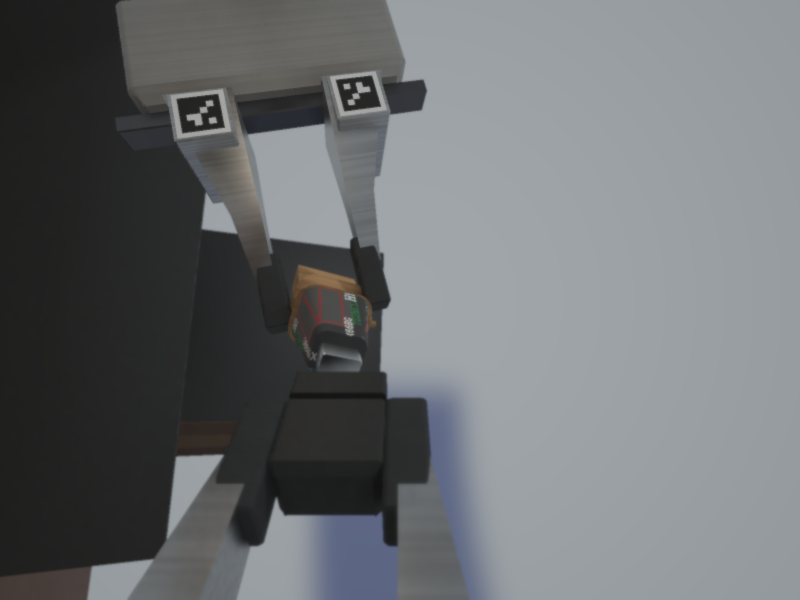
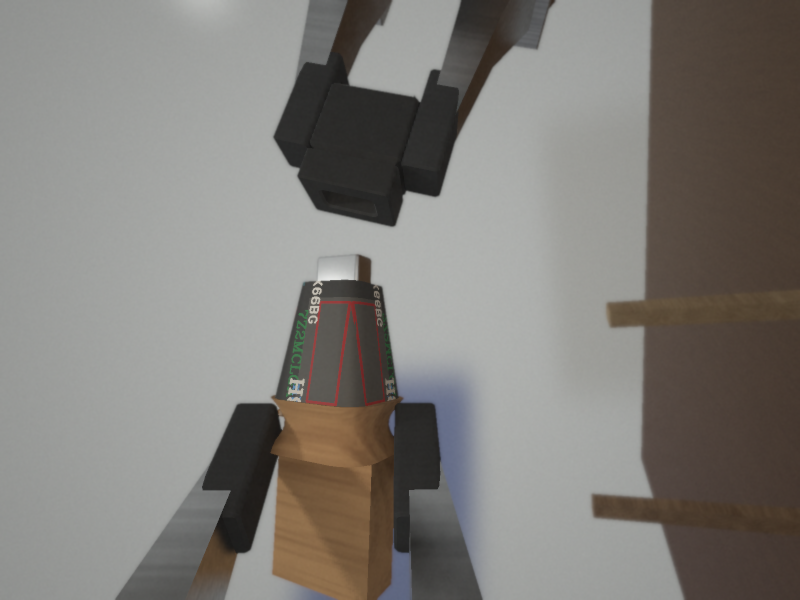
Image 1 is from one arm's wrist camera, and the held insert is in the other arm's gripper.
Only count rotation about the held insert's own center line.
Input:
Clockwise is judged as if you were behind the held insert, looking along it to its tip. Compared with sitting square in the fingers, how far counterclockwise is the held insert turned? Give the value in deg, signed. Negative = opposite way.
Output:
27

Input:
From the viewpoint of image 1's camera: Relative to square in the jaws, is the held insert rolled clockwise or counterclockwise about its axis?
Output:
clockwise

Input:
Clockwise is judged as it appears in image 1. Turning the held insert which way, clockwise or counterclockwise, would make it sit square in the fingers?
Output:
counterclockwise
